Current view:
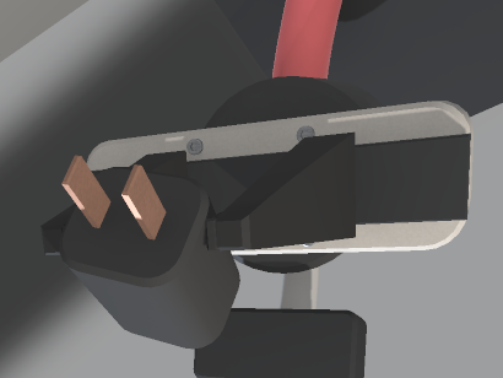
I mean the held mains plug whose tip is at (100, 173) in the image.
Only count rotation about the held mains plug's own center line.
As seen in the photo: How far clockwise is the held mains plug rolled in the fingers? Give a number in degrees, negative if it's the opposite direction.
11
